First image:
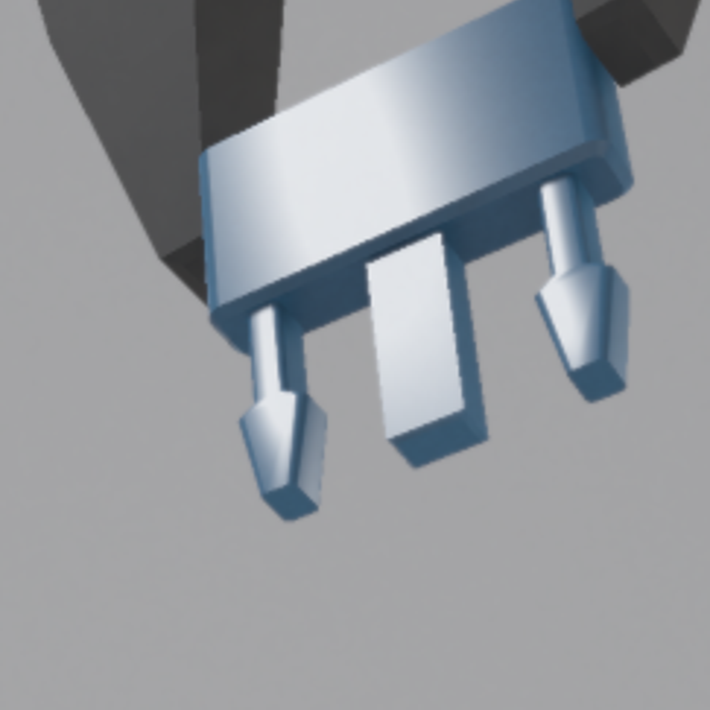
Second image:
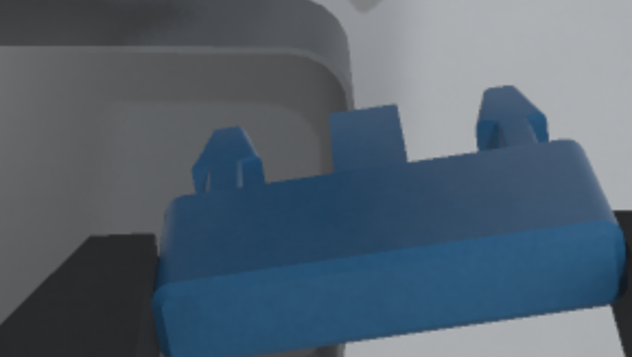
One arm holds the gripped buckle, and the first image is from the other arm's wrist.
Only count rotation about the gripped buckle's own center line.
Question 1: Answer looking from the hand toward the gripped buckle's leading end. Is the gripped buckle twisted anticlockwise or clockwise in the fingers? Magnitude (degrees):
6.1 degrees anticlockwise
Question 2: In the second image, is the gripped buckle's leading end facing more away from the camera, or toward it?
Away
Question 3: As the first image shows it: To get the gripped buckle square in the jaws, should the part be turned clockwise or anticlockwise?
Anticlockwise
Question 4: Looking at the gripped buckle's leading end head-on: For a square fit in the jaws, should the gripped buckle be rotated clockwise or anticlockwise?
Anticlockwise
